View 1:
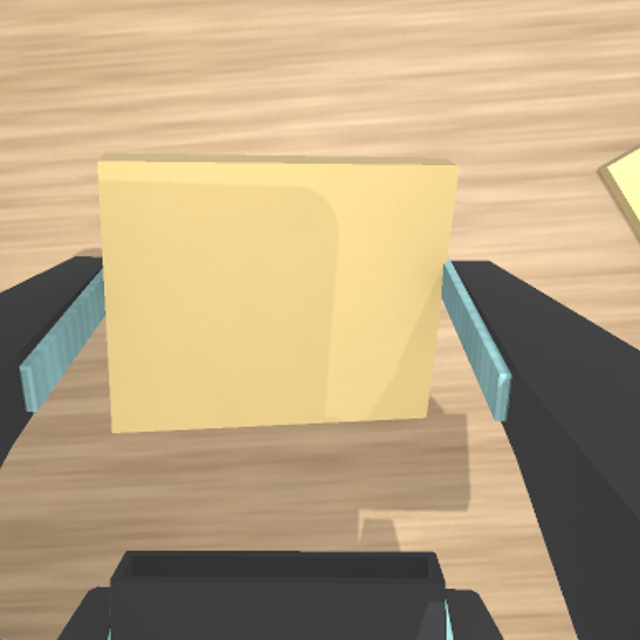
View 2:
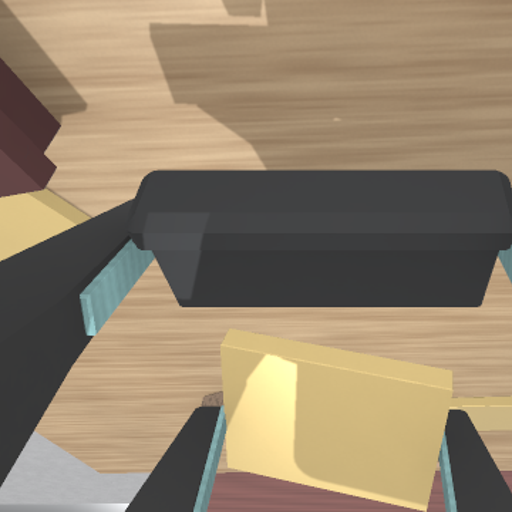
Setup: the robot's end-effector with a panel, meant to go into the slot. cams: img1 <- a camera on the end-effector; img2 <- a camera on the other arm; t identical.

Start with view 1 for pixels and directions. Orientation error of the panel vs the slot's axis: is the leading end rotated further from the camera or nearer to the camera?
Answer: Further
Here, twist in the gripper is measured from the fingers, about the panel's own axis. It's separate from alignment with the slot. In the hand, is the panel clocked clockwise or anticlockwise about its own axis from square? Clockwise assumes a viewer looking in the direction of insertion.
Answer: Anticlockwise
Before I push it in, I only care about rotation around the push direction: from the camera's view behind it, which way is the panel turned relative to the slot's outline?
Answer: Counterclockwise
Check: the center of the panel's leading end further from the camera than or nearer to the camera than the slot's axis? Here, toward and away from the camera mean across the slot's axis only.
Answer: Nearer
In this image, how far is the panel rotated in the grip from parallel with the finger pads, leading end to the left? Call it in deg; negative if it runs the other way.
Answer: 3
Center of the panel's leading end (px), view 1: (273, 416)
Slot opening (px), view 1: (277, 566)
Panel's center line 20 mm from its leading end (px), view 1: (278, 292)
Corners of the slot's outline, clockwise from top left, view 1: (132, 555), (428, 557), (434, 577), (121, 575)
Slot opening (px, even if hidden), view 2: (331, 284)
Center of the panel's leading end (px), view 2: (336, 357)
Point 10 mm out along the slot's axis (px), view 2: (333, 313)
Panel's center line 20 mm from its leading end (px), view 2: (330, 425)
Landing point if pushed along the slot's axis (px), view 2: (330, 297)
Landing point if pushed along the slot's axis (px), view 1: (276, 576)
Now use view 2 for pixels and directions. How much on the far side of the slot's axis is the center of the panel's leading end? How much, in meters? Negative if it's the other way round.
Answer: -0.002
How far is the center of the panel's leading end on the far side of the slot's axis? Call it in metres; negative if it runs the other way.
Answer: -0.002
